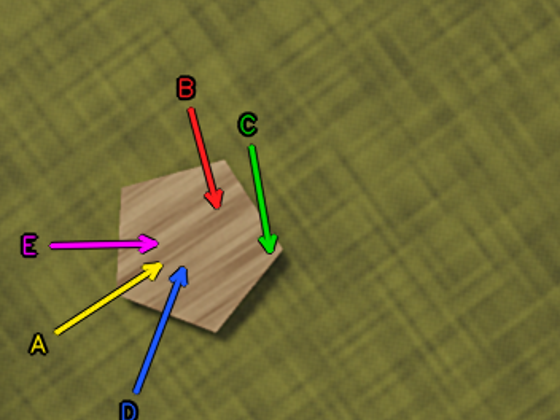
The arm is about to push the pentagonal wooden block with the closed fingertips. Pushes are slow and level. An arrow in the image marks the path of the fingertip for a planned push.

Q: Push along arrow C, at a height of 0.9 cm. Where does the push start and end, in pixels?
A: From (251, 147) to (269, 250)

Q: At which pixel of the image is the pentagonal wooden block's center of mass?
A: (192, 244)

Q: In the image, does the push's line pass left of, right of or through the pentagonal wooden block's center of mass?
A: Right of it

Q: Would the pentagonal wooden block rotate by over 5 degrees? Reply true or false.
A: true
